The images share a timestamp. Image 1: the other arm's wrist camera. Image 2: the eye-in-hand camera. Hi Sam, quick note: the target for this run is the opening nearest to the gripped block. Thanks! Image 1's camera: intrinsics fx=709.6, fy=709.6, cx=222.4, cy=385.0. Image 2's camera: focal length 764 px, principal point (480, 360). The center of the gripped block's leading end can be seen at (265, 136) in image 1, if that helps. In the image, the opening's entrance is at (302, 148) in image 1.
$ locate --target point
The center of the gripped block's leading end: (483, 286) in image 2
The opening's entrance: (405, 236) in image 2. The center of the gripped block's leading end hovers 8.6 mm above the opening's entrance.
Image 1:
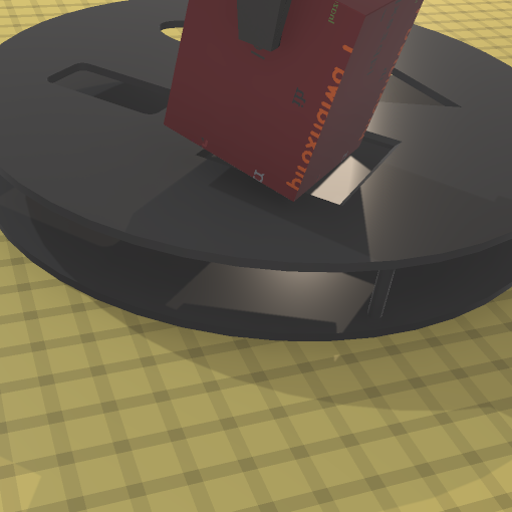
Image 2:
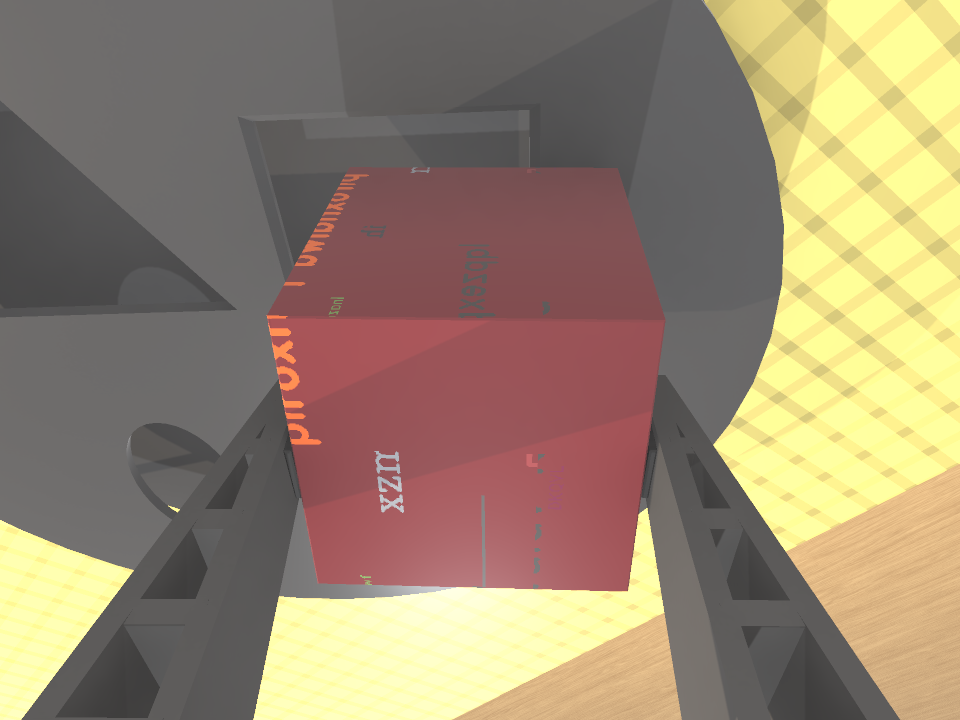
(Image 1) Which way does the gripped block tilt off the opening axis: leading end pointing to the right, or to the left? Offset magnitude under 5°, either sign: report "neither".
left
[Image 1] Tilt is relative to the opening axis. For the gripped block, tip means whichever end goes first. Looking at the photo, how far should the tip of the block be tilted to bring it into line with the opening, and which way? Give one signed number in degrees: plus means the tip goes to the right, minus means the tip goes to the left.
11°
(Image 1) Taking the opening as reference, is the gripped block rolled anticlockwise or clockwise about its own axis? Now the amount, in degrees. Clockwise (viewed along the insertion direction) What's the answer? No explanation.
2° clockwise
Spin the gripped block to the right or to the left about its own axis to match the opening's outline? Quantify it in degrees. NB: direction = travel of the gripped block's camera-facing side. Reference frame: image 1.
2° right
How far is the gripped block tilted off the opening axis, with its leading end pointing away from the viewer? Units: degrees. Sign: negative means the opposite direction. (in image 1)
3
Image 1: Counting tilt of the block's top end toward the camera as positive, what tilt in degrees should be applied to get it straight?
-3°
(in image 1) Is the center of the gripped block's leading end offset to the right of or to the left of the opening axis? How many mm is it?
13.8 mm left
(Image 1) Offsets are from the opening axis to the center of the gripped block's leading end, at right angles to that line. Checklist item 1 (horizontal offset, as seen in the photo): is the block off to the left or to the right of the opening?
Left
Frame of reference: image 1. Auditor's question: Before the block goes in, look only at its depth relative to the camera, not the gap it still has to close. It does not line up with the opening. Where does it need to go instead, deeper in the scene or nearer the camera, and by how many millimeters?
Deeper in the scene, 12.4 mm
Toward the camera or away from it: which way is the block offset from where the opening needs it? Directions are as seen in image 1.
Toward
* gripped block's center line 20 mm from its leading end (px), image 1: (282, 83)
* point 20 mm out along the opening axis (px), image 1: (310, 95)
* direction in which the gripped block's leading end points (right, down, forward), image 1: [-0.24, 0.63, 0.74]
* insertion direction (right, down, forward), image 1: [-0.06, 0.71, 0.71]
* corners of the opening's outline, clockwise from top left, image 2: (250, 125), (529, 113), (530, 325), (307, 331)
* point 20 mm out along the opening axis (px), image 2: (397, 294)
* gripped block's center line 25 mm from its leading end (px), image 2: (478, 347)
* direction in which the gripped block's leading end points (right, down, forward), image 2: [0.04, -0.55, 0.84]
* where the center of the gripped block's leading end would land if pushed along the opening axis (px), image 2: (484, 262)
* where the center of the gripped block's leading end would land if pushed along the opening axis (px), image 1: (263, 159)
